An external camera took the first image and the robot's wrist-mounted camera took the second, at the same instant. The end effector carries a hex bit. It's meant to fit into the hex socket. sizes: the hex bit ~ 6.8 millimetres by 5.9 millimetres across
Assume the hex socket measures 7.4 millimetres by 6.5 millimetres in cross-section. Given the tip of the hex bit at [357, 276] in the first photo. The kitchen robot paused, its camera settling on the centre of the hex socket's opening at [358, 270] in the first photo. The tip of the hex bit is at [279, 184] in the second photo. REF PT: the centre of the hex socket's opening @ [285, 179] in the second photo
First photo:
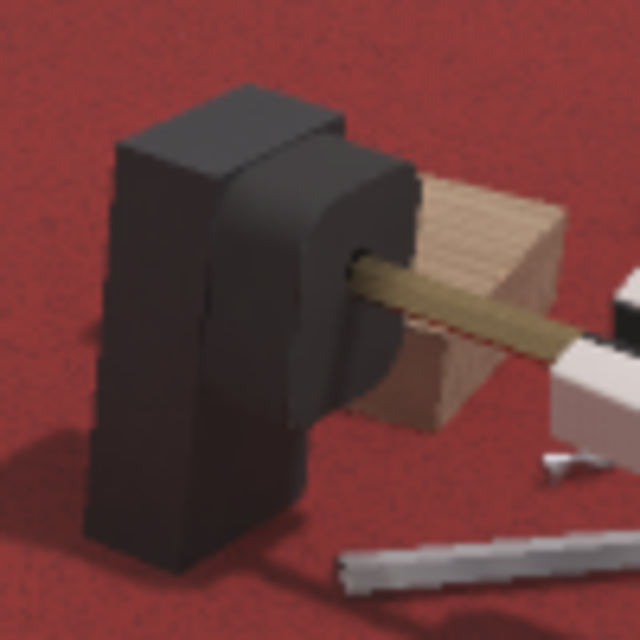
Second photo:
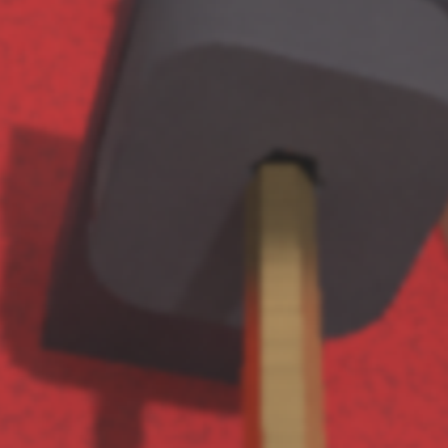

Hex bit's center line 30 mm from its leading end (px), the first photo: [533, 337]
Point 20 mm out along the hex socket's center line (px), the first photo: [474, 310]
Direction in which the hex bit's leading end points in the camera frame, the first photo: [-0.80, -0.28, 0.54]
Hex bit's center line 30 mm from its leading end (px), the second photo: [283, 421]
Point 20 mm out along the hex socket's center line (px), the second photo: [289, 328]
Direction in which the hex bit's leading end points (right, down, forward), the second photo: [-0.03, -0.74, 0.67]
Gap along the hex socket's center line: 0 mm
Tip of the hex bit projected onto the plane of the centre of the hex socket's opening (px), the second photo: [279, 183]
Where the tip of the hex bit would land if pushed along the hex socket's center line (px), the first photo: [356, 275]
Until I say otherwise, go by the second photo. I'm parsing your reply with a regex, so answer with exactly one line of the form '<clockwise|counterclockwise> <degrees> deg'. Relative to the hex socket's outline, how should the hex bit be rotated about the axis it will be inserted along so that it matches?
clockwise 18 deg
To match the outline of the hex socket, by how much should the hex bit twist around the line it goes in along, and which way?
Clockwise, 18°.
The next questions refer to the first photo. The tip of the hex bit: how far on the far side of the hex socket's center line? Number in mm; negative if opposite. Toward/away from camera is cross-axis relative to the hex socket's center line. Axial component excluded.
0
